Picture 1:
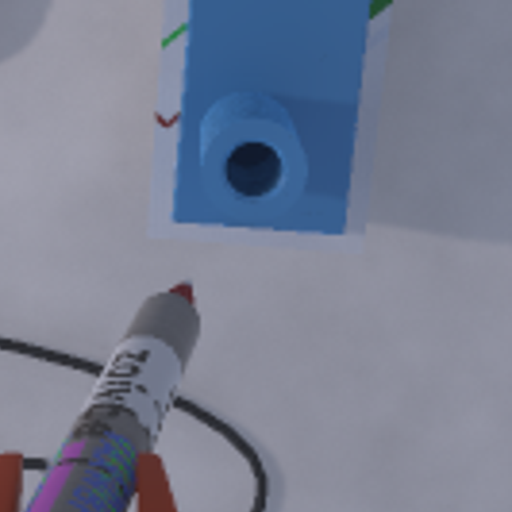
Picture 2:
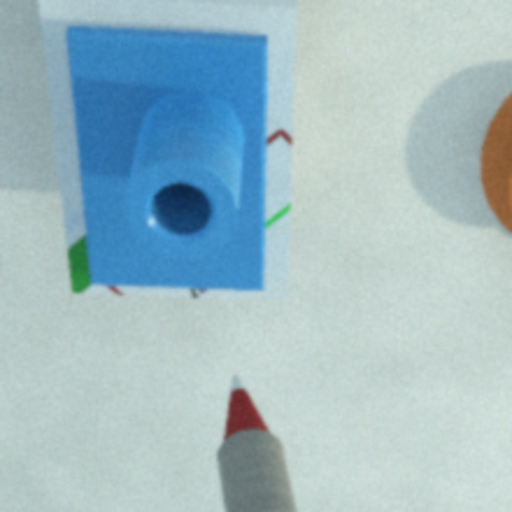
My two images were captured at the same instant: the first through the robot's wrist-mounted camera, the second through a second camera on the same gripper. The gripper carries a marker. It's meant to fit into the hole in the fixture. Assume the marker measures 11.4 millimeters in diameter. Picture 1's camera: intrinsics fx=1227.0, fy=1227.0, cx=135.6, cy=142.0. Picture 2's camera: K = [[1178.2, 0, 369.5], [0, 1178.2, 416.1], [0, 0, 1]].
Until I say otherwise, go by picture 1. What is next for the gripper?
Tilt the marker's back end 9° right, pivoting on its leading end. Move the marker 16 mm right and 5 mm up in the image. Then slide it straight in.
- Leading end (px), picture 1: (188, 282)
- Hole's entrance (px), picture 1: (254, 170)
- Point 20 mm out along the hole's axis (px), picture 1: (259, 192)
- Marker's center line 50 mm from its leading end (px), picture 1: (134, 393)
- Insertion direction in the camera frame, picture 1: [0.04, -0.22, 0.97]
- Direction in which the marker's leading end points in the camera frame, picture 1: [0.20, -0.22, 0.95]
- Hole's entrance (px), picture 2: (180, 212)
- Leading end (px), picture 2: (235, 377)
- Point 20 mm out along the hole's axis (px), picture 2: (173, 261)
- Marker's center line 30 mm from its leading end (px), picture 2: (256, 489)
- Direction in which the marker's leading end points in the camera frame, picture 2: [-0.20, -0.63, 0.75]
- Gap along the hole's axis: 66 mm
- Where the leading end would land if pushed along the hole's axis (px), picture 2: (249, 191)
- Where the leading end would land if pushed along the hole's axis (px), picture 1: (187, 190)
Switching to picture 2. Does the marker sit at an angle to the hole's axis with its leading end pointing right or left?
Left
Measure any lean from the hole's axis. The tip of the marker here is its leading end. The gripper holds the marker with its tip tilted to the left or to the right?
The tip is tilted to the left.
